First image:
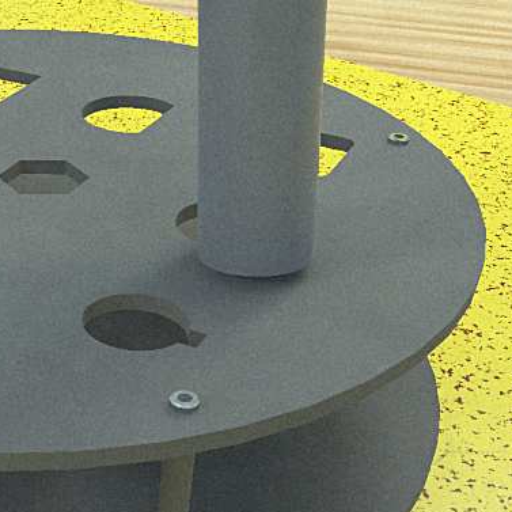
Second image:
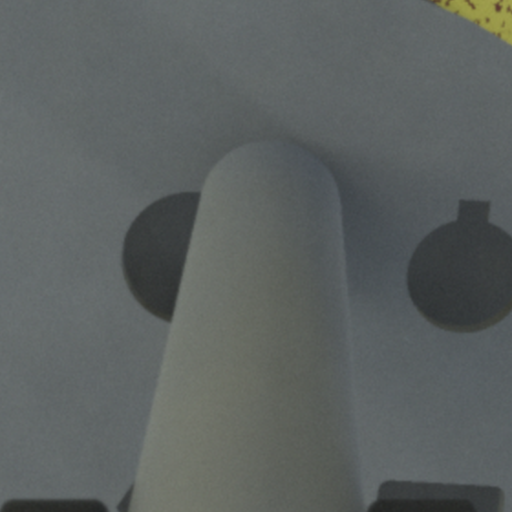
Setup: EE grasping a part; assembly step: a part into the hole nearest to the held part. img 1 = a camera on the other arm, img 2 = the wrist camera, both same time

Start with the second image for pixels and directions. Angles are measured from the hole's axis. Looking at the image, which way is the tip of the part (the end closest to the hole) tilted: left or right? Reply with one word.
right
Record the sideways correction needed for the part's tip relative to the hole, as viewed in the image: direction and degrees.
Left, 3°
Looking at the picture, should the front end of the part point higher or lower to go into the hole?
lower
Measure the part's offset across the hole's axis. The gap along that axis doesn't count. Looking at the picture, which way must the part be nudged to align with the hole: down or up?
Down
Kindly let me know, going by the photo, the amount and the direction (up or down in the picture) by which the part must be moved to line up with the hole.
Down, 8.9 mm
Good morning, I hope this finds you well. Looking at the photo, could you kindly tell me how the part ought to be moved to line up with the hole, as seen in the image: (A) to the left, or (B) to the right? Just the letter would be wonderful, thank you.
A
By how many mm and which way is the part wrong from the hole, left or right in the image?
12.3 mm right
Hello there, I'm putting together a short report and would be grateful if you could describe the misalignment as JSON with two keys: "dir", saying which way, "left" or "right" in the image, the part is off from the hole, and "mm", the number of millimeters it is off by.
{"dir": "right", "mm": 12.3}
